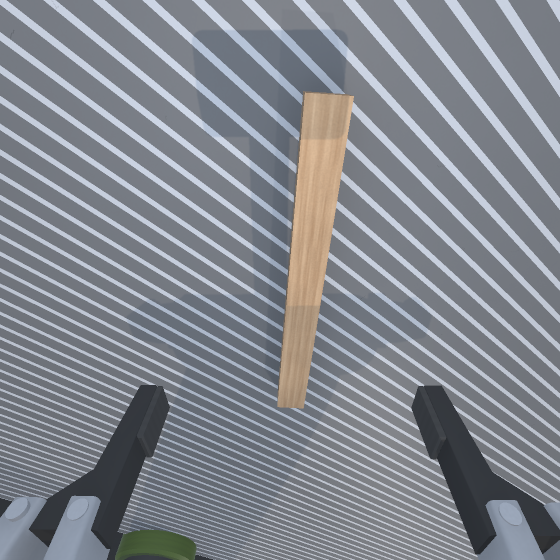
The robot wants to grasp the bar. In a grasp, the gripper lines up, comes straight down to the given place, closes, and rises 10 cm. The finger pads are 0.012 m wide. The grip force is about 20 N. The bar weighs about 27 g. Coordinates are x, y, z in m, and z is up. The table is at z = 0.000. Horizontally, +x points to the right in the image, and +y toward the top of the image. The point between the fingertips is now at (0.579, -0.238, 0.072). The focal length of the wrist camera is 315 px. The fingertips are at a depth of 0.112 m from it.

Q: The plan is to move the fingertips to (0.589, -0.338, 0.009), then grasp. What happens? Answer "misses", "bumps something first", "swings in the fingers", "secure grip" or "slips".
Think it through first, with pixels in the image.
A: Open fingertips: (236, 410) and (363, 410)
Their height above the table: 0.009 m
Way in: clear.
Between the pads: nothing. They close 0.003 m to the side of it.
Answer: misses

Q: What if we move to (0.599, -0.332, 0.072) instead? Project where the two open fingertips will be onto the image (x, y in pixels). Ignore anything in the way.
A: (240, 511) and (411, 513)
